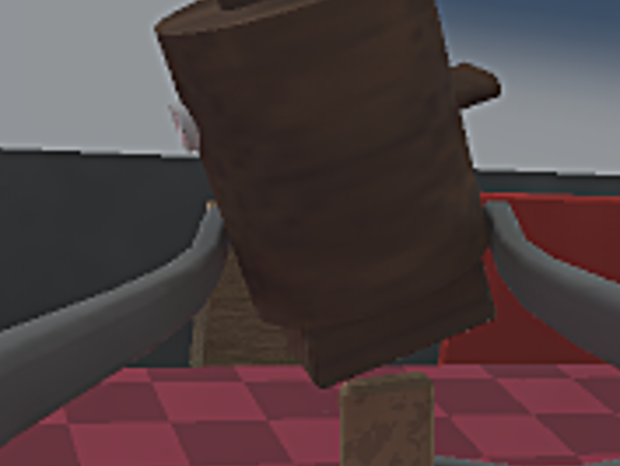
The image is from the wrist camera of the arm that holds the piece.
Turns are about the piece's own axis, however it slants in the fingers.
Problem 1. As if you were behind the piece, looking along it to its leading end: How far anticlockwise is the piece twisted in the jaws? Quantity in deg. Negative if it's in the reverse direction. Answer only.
18
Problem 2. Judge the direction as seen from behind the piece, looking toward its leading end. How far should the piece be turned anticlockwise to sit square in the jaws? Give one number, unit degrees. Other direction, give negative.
-18
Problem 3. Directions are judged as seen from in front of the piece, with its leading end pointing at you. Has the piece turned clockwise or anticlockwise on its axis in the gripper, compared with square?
clockwise
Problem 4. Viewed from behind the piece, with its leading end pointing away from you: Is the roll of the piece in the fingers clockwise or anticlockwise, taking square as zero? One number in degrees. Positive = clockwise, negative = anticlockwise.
-18
